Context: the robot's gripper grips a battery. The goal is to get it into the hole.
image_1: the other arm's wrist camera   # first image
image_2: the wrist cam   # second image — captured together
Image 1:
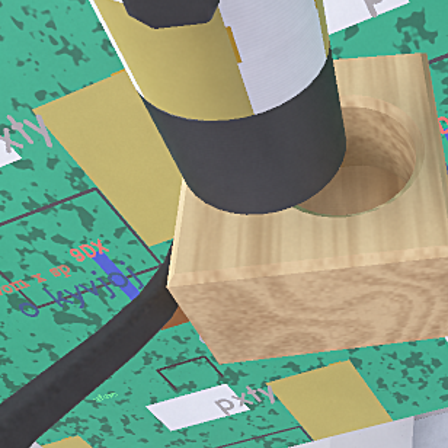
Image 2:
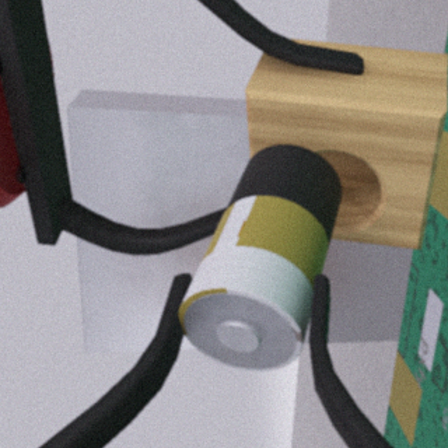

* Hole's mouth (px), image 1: [343, 151]
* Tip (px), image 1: [265, 148]
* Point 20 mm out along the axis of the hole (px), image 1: [329, 69]
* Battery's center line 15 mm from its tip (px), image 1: [242, 80]
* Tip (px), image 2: [293, 186]
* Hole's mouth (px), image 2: [334, 194]
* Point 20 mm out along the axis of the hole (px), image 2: [324, 240]
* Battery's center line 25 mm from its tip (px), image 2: [269, 251]
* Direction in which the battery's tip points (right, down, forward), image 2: [0.16, -0.70, 0.70]
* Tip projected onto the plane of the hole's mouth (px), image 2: [301, 157]
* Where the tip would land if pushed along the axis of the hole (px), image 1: [280, 197]
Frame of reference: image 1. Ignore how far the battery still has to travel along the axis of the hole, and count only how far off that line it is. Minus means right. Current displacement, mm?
12.8 mm
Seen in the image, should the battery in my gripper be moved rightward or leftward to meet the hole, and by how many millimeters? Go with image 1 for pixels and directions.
Rightward, 12.8 mm
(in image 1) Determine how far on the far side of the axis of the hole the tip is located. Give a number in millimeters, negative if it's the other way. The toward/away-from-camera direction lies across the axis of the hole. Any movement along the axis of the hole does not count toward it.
-7.3
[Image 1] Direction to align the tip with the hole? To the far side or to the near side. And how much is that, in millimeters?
7.3 mm to the far side
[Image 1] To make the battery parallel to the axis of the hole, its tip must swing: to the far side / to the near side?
Near side
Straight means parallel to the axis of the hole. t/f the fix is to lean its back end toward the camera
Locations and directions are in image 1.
false
